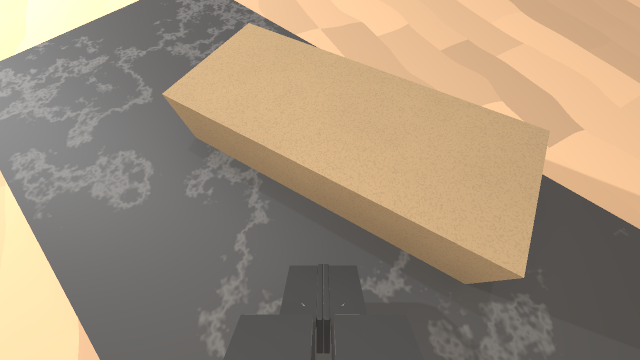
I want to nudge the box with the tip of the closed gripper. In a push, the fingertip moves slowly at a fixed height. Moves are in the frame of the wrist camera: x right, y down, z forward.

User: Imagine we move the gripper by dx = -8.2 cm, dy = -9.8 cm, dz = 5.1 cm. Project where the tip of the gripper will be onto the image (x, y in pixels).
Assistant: (199, 99)

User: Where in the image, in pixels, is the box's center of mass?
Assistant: (341, 134)

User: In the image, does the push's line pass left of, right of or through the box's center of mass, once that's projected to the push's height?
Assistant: Left of it

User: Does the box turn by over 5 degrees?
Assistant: Yes

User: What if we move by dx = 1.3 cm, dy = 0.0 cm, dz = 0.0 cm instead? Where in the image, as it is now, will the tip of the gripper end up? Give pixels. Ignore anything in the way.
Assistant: (352, 278)

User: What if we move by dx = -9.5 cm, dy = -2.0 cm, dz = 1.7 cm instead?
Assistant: (141, 226)

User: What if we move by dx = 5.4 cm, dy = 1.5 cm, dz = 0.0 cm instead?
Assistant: (442, 310)

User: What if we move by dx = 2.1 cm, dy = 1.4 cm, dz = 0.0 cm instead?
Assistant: (369, 310)
